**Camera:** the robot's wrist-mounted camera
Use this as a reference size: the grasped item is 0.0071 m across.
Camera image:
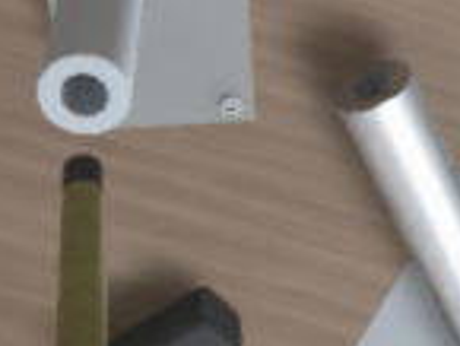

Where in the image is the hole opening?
(83,95)
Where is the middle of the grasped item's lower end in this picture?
(82,168)
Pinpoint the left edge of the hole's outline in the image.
(58,91)
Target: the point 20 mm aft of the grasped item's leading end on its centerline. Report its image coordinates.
(82,233)
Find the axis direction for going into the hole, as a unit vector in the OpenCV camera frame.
[0.08, -0.64, 0.77]
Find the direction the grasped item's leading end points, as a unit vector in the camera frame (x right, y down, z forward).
[-0.01, -0.56, 0.83]
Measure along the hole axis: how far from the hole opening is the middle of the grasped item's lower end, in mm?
21.8 mm
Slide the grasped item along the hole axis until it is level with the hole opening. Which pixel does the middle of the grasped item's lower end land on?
(94,99)
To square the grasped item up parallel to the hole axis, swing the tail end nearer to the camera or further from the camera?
further
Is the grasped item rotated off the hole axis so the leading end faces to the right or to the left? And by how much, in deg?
left, 4.4°
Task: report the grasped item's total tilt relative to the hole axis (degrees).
7.5°
